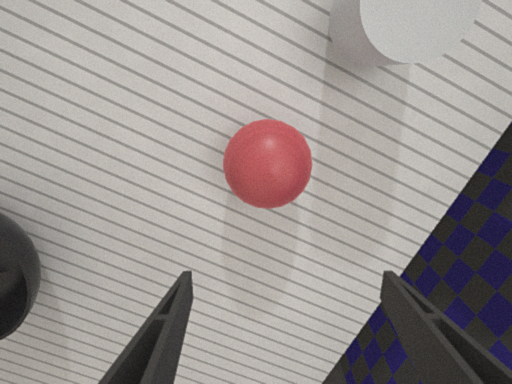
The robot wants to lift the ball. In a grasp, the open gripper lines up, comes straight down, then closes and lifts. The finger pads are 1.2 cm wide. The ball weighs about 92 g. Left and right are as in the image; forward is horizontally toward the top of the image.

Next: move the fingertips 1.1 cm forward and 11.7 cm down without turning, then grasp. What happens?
It slips out of the fingers as they lift.
